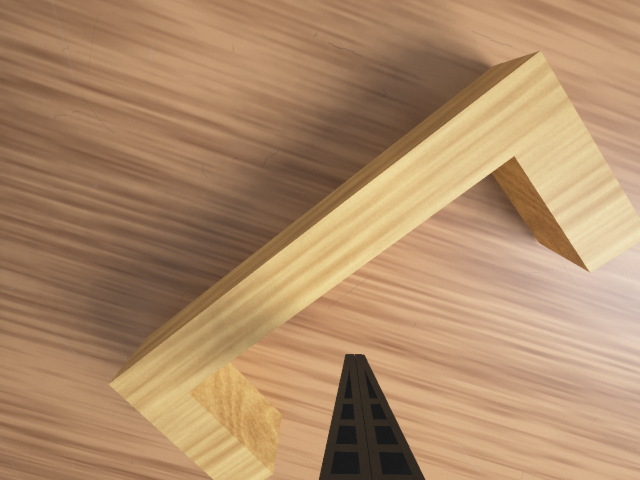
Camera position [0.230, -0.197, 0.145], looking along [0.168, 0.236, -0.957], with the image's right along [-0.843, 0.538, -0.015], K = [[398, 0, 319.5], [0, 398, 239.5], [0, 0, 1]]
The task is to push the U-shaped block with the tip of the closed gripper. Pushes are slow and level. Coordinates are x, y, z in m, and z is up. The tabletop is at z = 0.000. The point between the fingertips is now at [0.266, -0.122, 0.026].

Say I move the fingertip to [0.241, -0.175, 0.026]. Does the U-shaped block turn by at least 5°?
No.

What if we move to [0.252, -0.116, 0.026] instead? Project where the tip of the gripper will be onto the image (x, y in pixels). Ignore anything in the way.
[397, 362]
